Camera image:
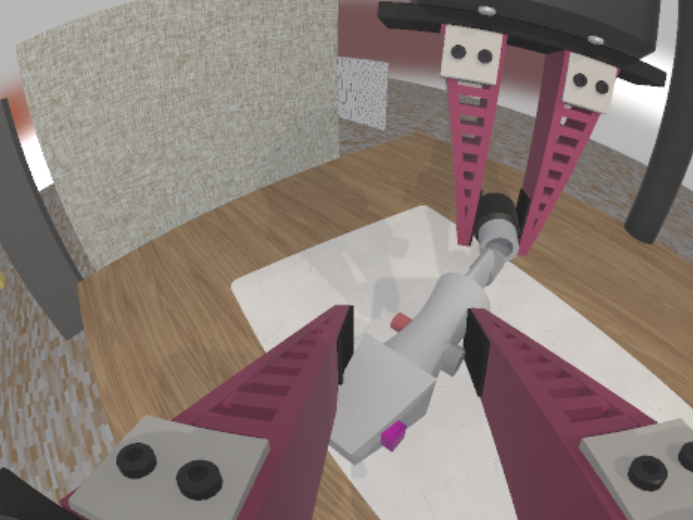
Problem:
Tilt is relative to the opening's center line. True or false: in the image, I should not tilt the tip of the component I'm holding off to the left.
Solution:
False
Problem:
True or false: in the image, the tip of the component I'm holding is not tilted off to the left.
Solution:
True
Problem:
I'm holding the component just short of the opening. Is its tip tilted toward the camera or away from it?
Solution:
Away from the camera.
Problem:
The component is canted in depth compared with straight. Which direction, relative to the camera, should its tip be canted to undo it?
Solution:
Toward the camera
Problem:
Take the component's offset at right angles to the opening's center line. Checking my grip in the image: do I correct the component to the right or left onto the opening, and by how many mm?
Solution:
Right, 2.3 mm
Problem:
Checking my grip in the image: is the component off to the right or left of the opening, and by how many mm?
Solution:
Left, 2.3 mm
